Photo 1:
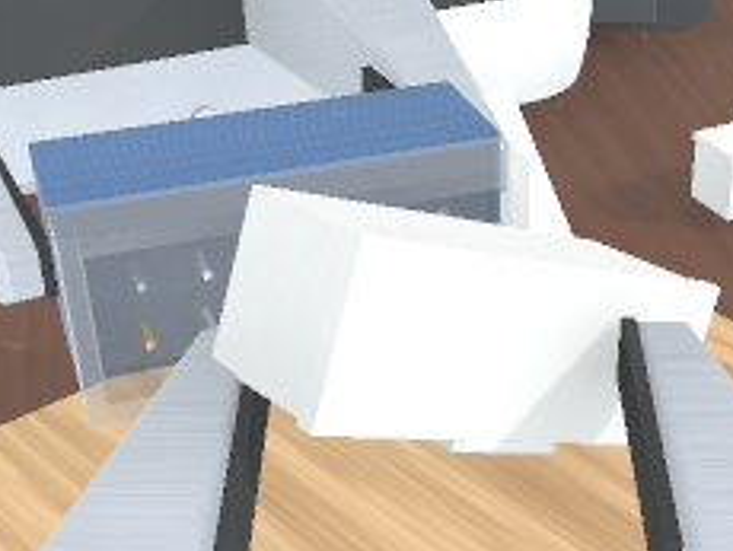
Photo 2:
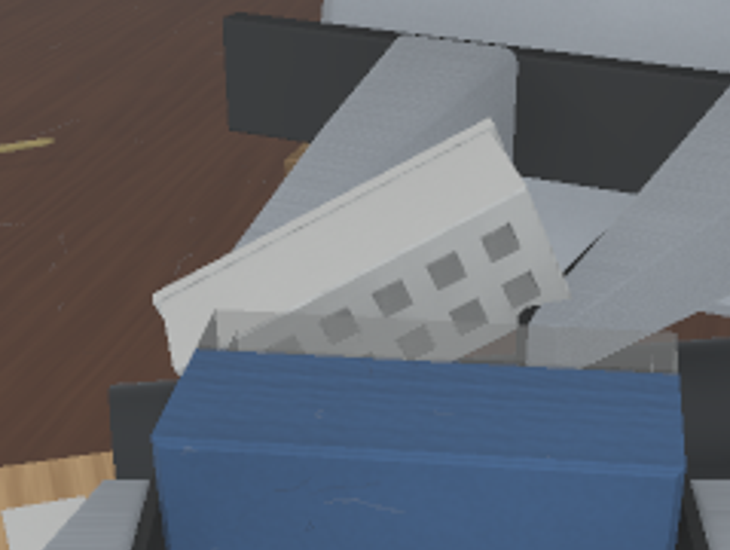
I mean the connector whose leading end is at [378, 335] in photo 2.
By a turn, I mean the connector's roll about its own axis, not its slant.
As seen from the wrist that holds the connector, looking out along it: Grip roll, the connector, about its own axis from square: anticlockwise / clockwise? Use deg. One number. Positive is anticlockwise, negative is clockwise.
-21
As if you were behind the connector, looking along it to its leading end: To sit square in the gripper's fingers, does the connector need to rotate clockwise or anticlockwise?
Anticlockwise
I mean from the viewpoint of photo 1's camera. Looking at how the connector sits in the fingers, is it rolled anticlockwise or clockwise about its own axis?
Clockwise
